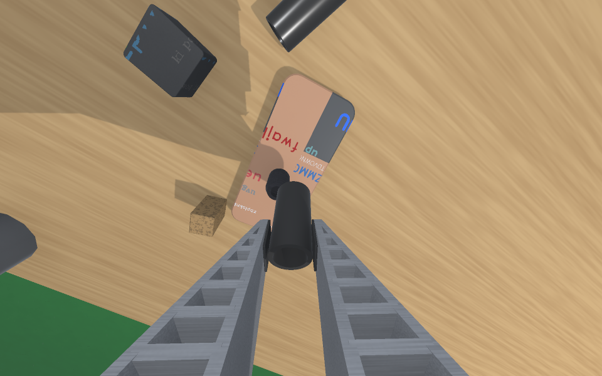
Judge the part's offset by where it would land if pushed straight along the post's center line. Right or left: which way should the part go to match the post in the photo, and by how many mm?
Left, 10.9 mm
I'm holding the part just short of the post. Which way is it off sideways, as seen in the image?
Right.
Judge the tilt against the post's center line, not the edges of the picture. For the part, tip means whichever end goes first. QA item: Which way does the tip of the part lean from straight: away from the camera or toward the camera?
The tip leans 15.7° toward the camera.
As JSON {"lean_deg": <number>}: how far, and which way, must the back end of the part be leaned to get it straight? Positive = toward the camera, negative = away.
{"lean_deg": 15.7}
